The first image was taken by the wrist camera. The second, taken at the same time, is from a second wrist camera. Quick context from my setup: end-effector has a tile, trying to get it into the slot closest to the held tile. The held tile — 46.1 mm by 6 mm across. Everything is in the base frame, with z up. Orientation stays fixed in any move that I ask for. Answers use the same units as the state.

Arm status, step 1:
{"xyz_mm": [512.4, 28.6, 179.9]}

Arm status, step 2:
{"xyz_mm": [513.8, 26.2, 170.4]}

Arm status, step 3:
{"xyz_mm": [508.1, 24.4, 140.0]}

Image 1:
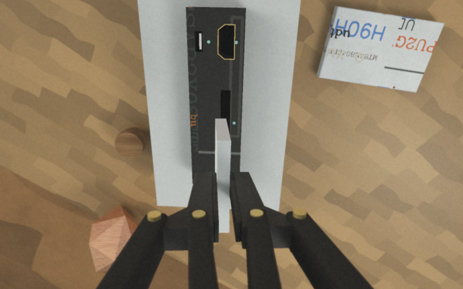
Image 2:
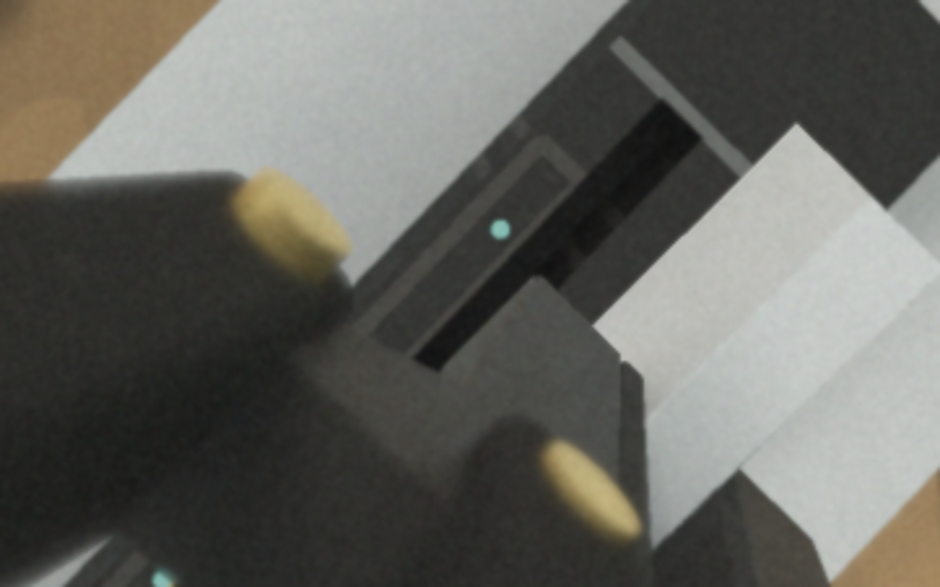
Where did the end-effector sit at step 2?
[513.8, 26.2, 170.4]
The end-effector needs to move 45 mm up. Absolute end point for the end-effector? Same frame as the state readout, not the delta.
[508.1, 24.4, 185.0]
